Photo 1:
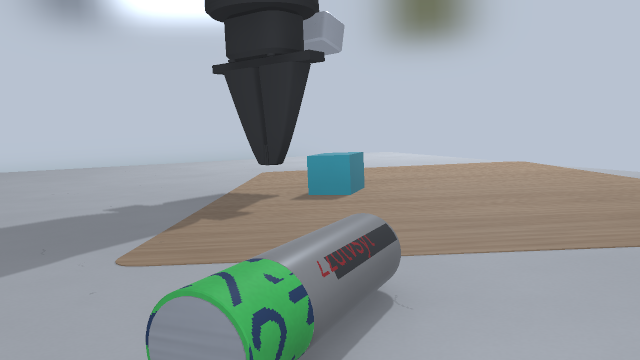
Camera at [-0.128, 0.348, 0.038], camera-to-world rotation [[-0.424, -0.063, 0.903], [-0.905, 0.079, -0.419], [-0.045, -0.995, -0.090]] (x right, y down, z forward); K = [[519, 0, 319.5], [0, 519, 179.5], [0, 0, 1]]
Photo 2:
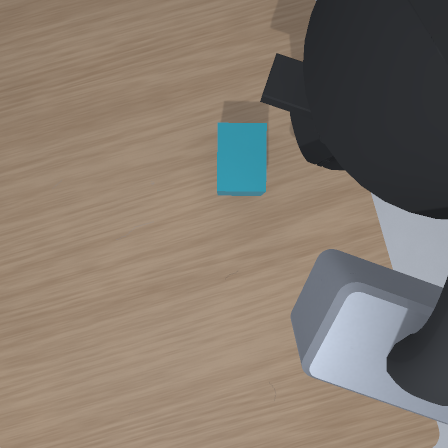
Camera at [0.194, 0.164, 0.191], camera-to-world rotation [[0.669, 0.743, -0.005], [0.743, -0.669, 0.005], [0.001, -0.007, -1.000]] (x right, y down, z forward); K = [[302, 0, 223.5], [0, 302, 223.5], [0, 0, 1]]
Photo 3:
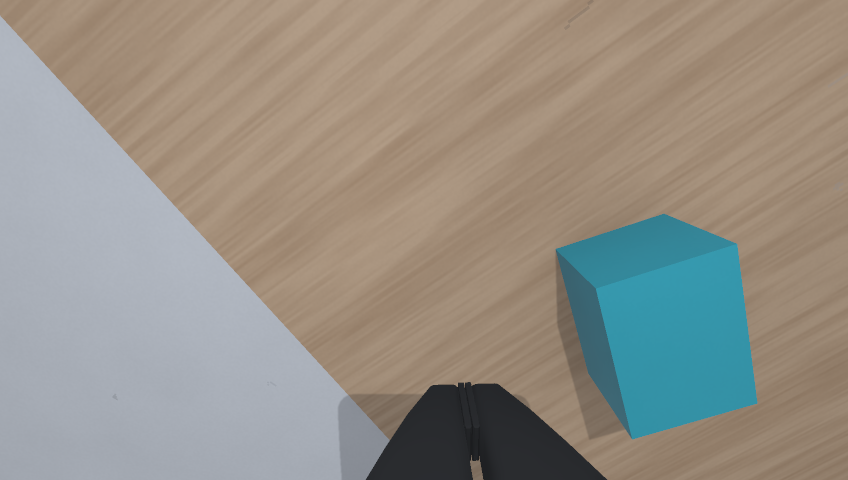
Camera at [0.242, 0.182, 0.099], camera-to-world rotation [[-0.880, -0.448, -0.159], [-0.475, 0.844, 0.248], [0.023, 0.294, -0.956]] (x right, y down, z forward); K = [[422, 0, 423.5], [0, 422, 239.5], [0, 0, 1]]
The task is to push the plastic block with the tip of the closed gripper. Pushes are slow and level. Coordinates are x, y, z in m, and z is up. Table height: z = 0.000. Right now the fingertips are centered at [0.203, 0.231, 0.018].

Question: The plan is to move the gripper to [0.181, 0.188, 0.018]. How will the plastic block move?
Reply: It slides, and turns clockwise by about 50° (seen from above).

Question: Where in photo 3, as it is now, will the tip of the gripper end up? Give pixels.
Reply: [657, 280]

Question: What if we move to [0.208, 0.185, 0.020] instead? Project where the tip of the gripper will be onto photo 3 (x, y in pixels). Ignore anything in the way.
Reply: [560, 210]
